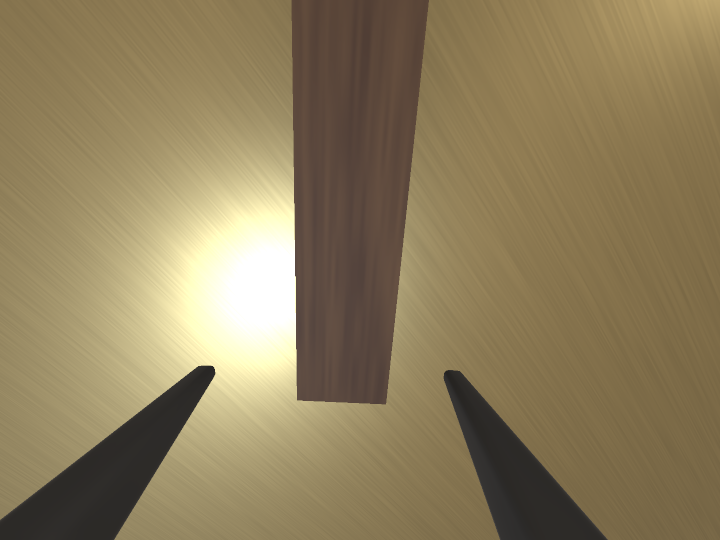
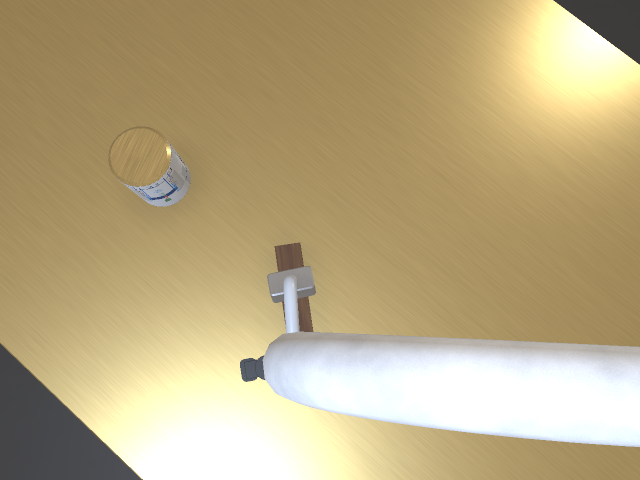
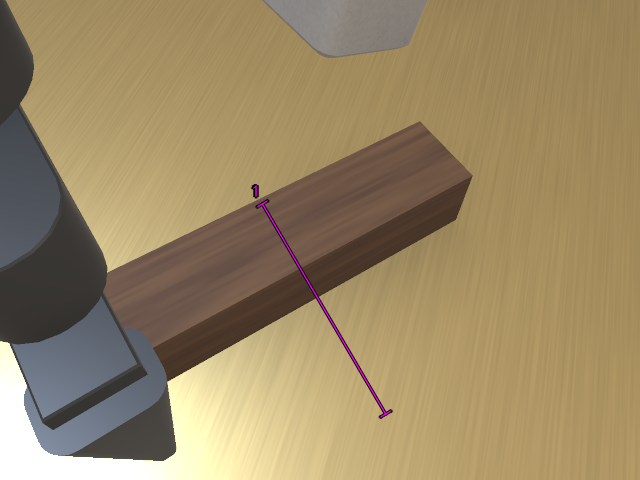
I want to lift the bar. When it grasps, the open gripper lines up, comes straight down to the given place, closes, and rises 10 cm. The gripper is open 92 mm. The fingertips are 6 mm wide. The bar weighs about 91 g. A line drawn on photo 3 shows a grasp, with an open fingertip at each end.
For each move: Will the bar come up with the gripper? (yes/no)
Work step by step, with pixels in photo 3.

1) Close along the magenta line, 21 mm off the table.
Open fingertips: (262, 203) and (385, 414)
Way in: clear.
The fingers overlap it by 9 mm from their tips.
Width at the pads: 33 mm
Once gripped, the pads press on it head-on.
Weight: about 91 g
Center of mass: (285, 251), 0 mm horizontally from the middle of where it's gripped
The pads can hold that.
Answer: yes
